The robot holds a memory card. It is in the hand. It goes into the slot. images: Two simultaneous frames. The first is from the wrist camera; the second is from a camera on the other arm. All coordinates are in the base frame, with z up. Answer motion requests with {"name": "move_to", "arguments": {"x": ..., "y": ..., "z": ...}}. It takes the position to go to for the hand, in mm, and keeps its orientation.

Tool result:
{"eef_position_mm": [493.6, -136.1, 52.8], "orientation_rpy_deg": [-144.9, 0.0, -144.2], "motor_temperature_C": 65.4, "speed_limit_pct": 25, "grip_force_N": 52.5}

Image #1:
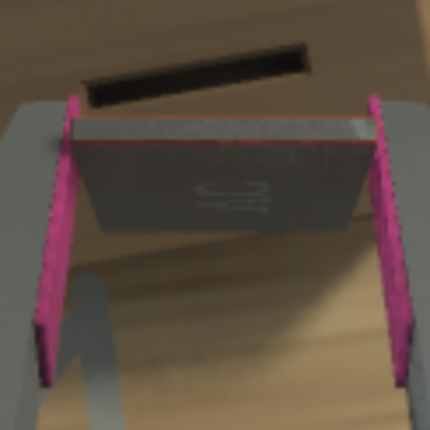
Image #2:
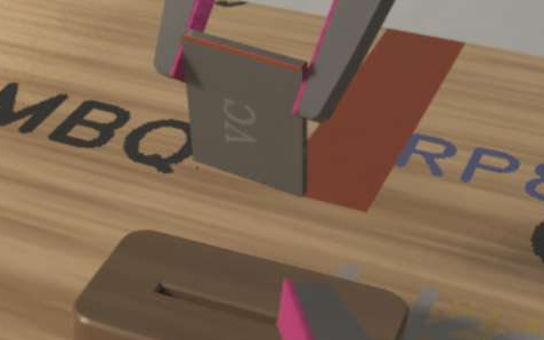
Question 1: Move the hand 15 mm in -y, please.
{"name": "move_to", "arguments": {"x": 493.6, "y": -151.1, "z": 52.8}}
